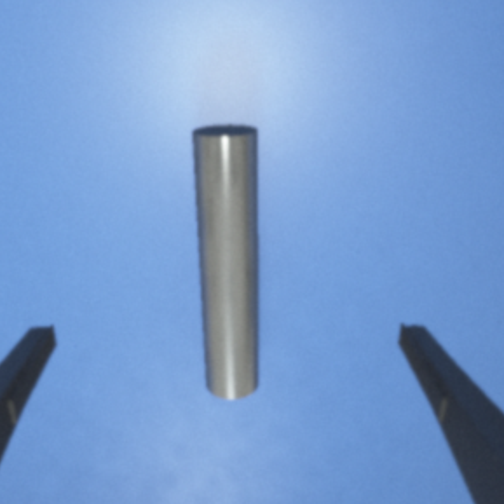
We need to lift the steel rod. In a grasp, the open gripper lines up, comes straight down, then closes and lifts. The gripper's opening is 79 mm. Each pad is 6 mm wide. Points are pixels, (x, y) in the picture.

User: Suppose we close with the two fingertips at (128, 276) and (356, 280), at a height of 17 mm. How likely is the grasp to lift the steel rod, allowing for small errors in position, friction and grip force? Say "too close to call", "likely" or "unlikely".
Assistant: too close to call
